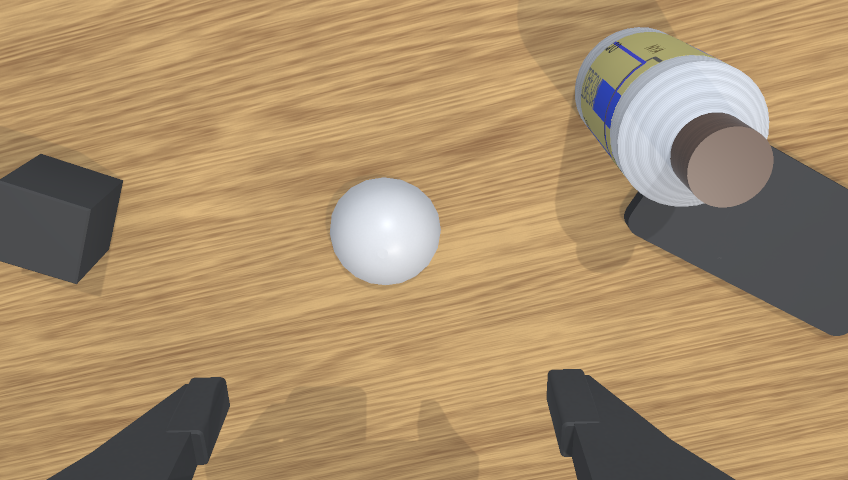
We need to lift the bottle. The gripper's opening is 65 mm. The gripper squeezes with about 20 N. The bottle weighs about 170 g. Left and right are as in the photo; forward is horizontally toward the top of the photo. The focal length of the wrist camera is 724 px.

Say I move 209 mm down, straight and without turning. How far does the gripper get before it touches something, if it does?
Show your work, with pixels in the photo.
Path of the gripper's tip: [387, 388] to [407, 120]
Height above the table: 224 mm to 15 mm
Nothing is in the way.
Answer: All the way

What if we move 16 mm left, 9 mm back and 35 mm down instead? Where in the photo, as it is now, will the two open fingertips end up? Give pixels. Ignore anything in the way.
[204, 337] and [460, 331]
